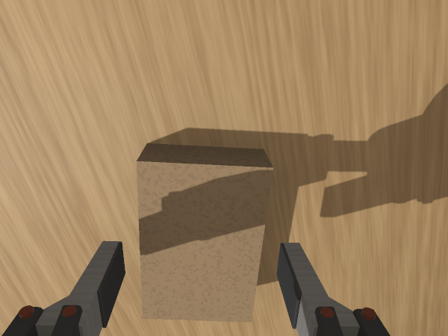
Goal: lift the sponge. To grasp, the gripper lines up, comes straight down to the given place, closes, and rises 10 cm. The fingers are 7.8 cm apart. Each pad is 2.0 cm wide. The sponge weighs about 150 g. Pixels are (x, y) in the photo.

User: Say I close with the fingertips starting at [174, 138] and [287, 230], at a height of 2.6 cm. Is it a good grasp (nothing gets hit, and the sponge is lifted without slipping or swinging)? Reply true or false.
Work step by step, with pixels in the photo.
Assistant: Way in: clear.
The fingers overlap it by 0.3 cm from their tips.
They meet a corner or a slope.
That's too steep for friction to hold.
Answer: false
